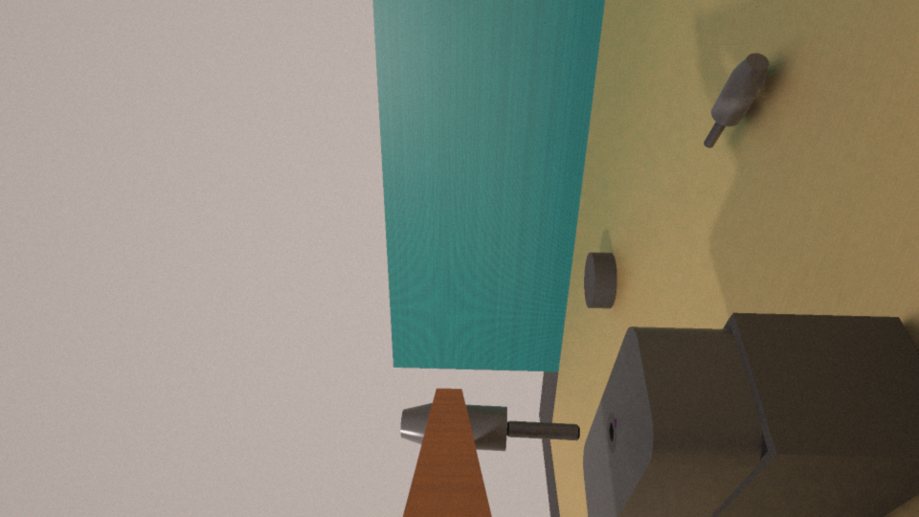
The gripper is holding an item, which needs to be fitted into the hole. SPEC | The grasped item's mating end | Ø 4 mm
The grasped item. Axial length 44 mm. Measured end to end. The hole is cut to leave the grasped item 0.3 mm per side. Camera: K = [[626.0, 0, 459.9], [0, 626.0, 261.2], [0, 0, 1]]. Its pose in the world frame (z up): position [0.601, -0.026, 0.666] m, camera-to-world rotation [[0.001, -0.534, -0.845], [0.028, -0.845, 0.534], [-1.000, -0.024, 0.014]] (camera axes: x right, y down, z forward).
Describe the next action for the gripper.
It's lined up and straight, so push it straight in.
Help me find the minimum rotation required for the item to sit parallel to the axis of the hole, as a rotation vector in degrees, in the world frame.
[2, 1, 0]
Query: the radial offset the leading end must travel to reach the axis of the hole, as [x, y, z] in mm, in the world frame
[0.0, 0.3, 0.0]
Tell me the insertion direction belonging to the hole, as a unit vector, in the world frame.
[0.00, 0.00, -1.00]
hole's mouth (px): [611, 432]
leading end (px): [579, 432]
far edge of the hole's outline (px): [609, 432]
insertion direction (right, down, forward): [1.00, 0.02, -0.01]
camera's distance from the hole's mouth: 16.5 cm
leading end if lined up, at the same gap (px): [579, 431]
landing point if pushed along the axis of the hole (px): [611, 433]
